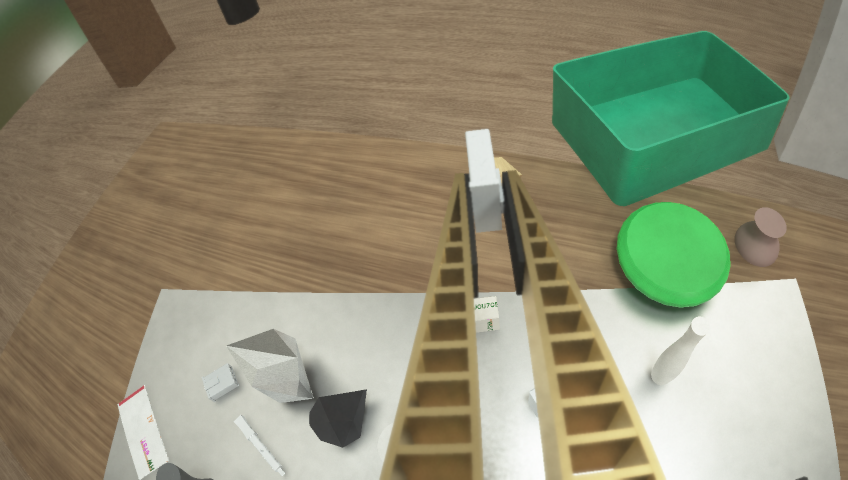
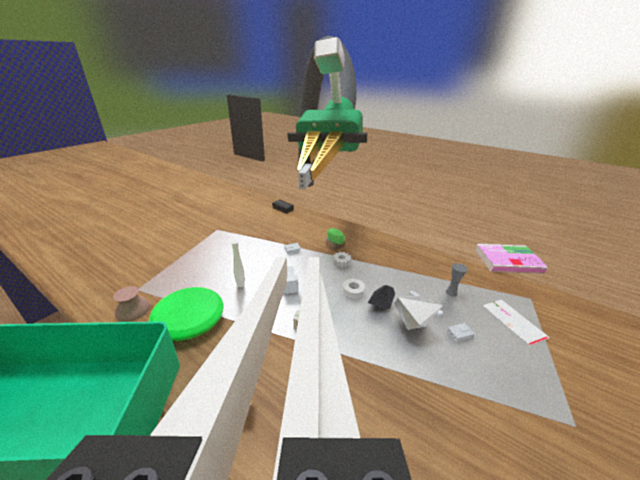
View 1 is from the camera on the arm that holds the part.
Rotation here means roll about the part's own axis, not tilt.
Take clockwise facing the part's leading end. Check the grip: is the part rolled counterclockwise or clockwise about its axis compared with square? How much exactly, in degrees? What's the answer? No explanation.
Clockwise, 4.1°
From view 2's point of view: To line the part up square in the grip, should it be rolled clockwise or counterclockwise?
Counterclockwise
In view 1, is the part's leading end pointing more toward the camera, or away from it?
Away
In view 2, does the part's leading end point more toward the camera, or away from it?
Toward
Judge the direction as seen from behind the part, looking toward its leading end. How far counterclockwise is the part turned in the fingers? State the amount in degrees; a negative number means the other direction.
4.1
